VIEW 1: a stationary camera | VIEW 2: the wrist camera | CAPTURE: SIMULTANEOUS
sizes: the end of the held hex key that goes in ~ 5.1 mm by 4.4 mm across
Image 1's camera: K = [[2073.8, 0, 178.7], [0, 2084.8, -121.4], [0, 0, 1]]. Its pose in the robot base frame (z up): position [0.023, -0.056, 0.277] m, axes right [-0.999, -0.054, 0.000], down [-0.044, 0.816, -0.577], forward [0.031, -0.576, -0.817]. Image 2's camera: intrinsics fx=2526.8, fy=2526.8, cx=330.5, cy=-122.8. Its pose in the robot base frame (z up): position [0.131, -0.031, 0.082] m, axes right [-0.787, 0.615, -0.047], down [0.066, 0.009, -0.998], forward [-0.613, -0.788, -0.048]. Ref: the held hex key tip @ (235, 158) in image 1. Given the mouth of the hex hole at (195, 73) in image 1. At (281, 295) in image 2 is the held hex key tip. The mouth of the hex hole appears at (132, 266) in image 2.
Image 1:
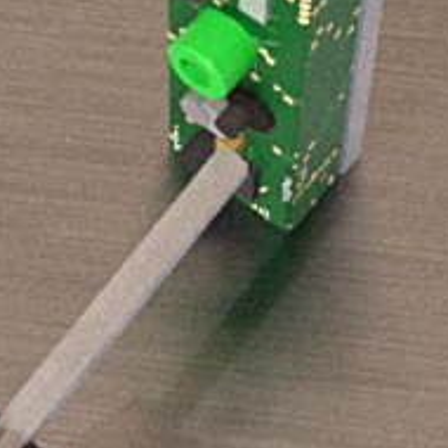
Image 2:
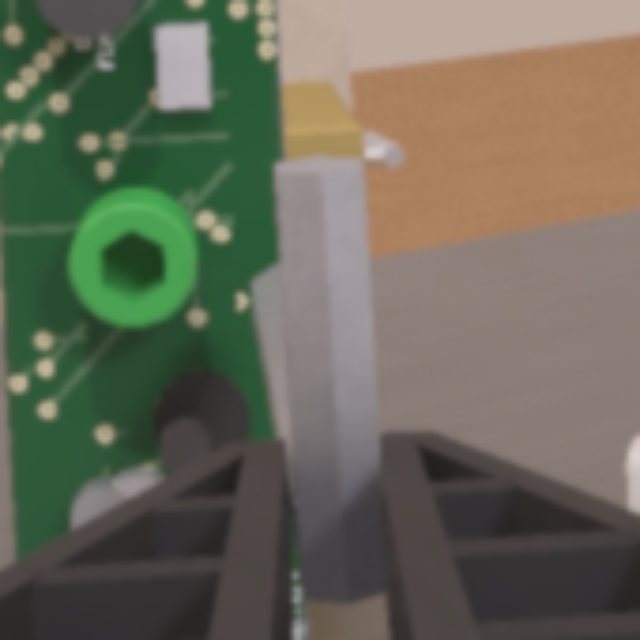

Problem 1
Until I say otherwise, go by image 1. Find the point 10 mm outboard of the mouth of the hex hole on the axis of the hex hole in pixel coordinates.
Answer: (146, 127)
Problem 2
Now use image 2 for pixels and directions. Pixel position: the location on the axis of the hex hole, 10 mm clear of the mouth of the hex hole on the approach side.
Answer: (128, 294)
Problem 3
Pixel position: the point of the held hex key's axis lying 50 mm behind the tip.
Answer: (332, 506)
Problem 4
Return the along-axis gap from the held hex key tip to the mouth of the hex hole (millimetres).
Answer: 5.8 mm
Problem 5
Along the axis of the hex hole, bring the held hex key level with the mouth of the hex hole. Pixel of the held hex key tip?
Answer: (279, 279)
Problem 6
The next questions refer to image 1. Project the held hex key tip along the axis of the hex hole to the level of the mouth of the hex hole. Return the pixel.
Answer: (262, 126)
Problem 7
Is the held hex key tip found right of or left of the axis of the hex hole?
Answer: right
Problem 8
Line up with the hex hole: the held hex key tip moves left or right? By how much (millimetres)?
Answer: left, 11.0 mm
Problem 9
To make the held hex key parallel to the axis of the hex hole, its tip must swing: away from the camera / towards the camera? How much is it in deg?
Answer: 0 deg
